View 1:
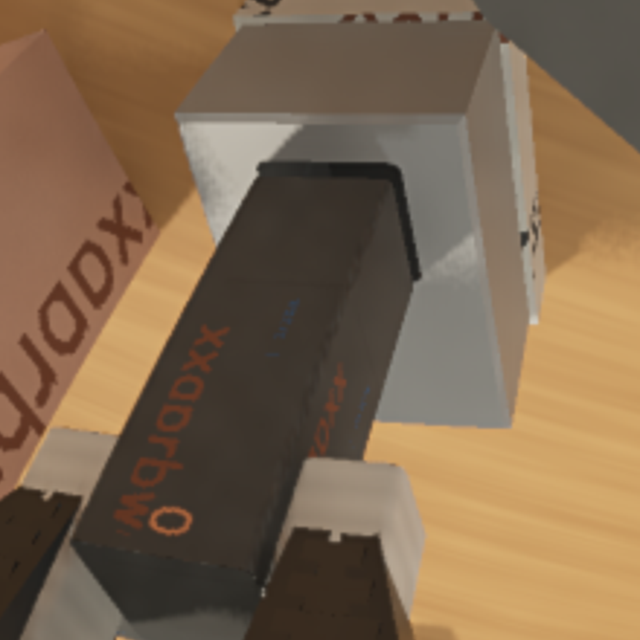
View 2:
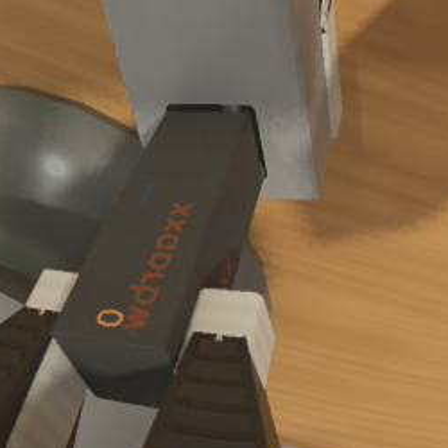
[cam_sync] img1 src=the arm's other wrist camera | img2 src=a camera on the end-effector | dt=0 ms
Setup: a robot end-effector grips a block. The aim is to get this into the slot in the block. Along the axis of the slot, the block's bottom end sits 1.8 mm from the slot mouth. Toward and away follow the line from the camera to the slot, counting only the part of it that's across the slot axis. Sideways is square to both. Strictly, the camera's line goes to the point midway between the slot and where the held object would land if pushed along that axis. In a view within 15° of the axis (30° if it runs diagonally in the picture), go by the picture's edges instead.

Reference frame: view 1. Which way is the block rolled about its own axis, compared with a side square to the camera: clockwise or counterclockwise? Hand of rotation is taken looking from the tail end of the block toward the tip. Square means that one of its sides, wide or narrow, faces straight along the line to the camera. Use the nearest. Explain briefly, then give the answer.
Across its tip, its midline runs from [268, 233] to [403, 238]
Square to the camera, that would run from [268, 206] to [400, 264]
So it's rolled about 29° counterclockwise
Answer: counterclockwise
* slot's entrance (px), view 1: [339, 223]
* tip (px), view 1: [334, 236]
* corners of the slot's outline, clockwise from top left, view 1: [253, 160], [400, 162], [423, 283], [287, 277]
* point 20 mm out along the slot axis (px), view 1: [281, 363]
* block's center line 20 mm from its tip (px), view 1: [275, 380]
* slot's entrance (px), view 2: [217, 143]
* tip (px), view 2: [214, 148]
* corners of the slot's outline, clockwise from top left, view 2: [164, 103], [254, 104], [268, 179], [184, 176]
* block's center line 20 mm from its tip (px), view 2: [178, 235]
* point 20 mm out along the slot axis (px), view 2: [182, 228]
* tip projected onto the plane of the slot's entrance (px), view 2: [217, 142]
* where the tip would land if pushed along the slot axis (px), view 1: [339, 225]
